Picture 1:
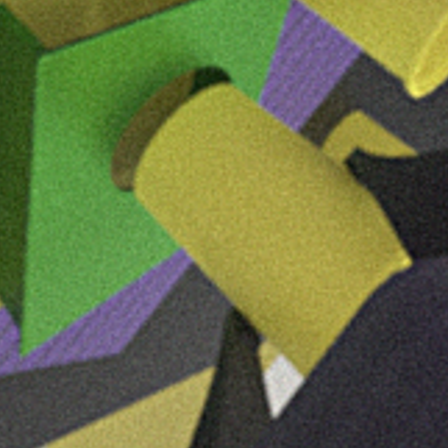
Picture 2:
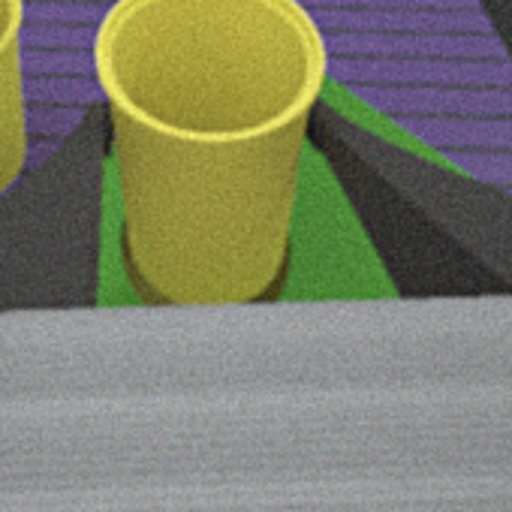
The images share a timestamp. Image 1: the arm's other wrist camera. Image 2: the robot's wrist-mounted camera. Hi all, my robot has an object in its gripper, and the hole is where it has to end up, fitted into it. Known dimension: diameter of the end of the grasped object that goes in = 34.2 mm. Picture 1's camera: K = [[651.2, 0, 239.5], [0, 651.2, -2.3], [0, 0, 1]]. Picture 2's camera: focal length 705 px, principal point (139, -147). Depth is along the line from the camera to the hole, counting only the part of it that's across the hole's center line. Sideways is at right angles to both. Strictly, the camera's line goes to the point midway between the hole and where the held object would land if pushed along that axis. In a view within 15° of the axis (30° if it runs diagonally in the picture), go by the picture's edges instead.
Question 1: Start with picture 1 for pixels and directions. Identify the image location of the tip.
(191, 144)
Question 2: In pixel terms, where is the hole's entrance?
(175, 130)
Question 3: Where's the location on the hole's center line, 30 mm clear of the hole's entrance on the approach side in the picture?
(262, 215)
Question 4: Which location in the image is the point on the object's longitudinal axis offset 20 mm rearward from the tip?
(252, 199)
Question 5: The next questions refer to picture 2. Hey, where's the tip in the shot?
(205, 226)
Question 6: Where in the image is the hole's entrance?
(205, 241)
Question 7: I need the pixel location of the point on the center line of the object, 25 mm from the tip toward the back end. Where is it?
(206, 151)
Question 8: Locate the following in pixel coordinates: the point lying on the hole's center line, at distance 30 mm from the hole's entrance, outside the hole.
(212, 156)
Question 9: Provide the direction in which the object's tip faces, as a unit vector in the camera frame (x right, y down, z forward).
[0.04, 0.87, 0.50]
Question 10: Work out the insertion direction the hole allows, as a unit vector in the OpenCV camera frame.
[0.00, 0.86, 0.52]
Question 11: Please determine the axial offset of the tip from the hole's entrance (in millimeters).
6
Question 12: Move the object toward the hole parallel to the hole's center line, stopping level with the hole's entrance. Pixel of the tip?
(204, 242)
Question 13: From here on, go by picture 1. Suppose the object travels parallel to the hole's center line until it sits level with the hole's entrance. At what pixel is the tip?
(175, 129)
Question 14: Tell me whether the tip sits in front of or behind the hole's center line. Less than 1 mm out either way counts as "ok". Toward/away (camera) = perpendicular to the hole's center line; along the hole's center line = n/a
ok
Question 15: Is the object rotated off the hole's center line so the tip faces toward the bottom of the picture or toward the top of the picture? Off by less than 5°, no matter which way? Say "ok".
ok
